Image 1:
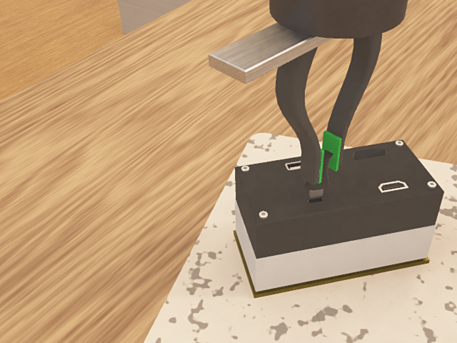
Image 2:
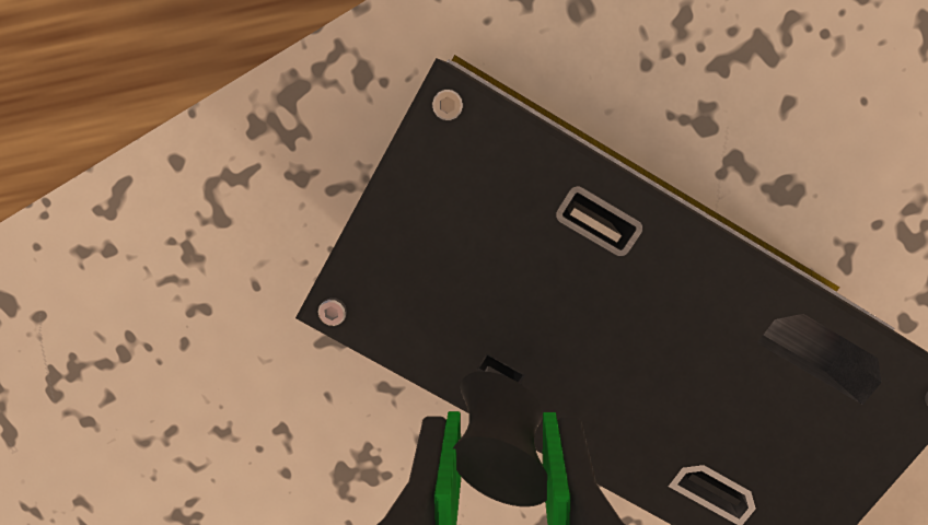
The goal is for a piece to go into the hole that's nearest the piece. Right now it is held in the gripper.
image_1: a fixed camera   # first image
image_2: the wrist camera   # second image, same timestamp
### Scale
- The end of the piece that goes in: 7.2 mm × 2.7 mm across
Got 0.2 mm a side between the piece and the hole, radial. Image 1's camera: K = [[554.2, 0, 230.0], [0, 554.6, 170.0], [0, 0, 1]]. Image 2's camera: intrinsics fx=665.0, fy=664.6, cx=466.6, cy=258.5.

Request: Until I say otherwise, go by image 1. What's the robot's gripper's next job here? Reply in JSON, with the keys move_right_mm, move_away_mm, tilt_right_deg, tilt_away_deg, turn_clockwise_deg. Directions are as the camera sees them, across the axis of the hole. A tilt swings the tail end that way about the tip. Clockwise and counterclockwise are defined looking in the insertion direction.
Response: {"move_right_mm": -0.1, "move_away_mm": 0.0, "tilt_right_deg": 0, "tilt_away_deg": 0, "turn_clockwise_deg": 0}
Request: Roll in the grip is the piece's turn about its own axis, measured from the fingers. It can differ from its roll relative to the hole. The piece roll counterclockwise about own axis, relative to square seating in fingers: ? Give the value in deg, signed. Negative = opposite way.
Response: -31
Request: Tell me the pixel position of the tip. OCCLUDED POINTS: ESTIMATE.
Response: [315, 195]
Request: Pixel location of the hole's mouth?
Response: [315, 199]
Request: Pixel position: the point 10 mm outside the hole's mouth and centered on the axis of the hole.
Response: [316, 186]
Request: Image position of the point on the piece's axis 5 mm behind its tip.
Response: [316, 188]
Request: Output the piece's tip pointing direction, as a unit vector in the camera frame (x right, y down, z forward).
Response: [0.03, 0.78, 0.63]
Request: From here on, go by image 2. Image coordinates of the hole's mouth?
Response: [501, 372]
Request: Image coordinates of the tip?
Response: [501, 381]
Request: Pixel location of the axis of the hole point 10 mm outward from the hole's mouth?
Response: [501, 397]
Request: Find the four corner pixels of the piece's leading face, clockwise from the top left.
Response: [487, 365], [522, 384], [514, 396], [480, 377]
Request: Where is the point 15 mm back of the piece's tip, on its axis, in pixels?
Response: [501, 422]
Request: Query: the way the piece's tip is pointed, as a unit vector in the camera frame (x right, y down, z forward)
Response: [0.05, -0.26, 0.97]
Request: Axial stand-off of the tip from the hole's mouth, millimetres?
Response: 3 mm
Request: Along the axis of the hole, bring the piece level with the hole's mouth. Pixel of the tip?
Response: [501, 372]
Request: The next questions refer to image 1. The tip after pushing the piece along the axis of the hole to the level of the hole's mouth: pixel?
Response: [315, 199]
